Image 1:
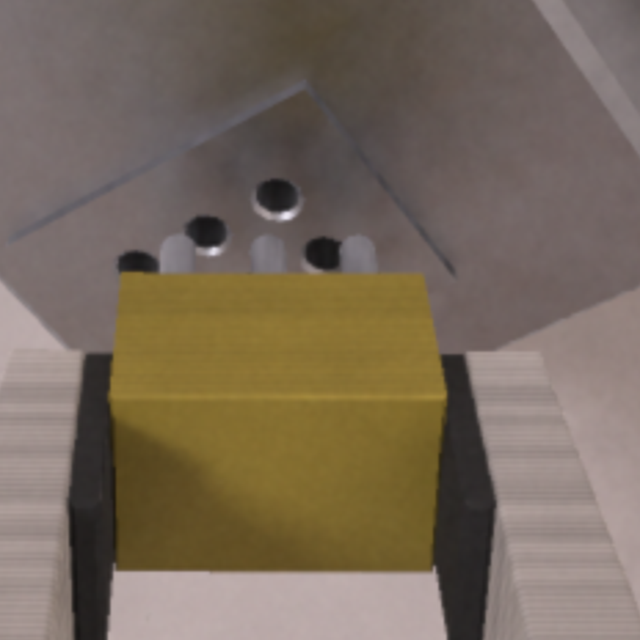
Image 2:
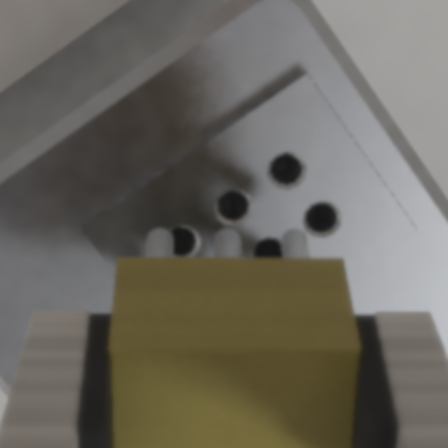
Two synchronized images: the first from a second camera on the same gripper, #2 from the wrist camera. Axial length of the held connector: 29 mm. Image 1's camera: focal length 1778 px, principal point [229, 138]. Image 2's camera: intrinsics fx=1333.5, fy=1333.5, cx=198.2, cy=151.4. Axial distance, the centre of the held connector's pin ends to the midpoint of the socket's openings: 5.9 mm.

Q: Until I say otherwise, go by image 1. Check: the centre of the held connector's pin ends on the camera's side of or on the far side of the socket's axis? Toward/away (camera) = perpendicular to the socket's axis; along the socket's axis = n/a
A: camera's side
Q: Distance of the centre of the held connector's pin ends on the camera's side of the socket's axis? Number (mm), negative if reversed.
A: 2.5
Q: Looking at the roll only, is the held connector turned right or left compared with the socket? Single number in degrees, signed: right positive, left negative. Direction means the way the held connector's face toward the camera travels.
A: 35
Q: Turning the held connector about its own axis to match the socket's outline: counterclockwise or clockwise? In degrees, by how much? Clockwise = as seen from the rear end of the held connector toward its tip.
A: counterclockwise, 35 degrees
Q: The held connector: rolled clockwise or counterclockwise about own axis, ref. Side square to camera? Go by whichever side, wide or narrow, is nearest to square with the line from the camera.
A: clockwise
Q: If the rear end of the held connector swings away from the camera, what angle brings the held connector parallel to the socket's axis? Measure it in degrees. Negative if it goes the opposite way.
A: 9
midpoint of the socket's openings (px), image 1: [230, 263]
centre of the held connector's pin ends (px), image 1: [267, 287]
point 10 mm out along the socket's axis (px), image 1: [222, 334]
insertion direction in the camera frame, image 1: [0.07, -0.58, 0.81]
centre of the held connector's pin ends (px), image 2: [226, 268]
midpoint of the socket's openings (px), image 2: [251, 231]
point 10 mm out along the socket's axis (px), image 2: [261, 263]
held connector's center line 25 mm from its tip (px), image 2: [232, 396]
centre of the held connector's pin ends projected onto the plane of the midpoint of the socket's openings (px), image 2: [221, 249]
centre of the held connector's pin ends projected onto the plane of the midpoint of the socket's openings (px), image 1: [270, 246]
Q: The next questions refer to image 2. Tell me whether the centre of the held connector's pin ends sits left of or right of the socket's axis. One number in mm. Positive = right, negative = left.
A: -4.2
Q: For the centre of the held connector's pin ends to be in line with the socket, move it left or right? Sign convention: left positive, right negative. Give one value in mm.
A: -4.2
